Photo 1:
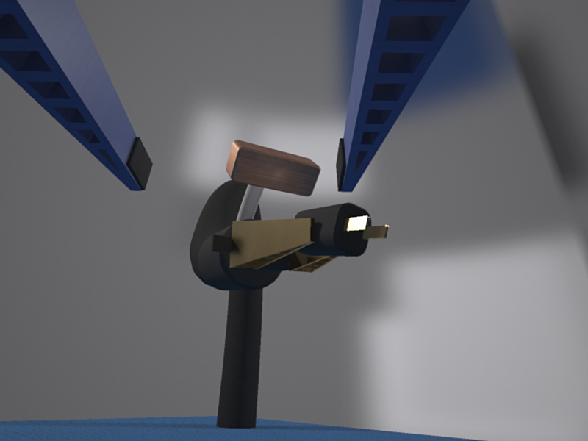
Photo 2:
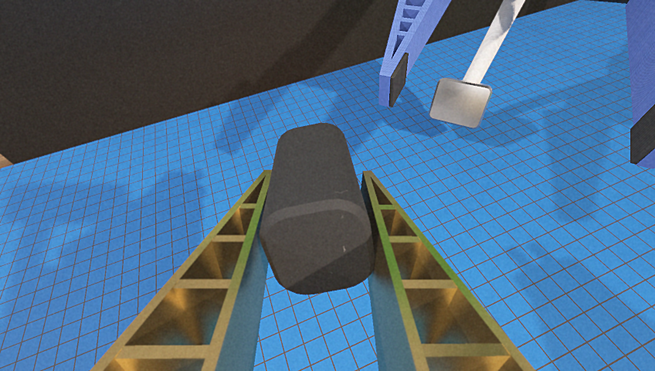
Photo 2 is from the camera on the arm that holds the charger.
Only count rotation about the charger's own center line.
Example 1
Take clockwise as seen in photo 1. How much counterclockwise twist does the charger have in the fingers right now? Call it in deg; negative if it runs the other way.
-12.1
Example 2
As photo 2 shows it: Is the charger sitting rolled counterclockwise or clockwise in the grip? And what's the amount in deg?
counterclockwise, 12.1°
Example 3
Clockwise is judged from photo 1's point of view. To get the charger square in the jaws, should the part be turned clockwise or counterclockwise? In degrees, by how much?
counterclockwise, 12.1°
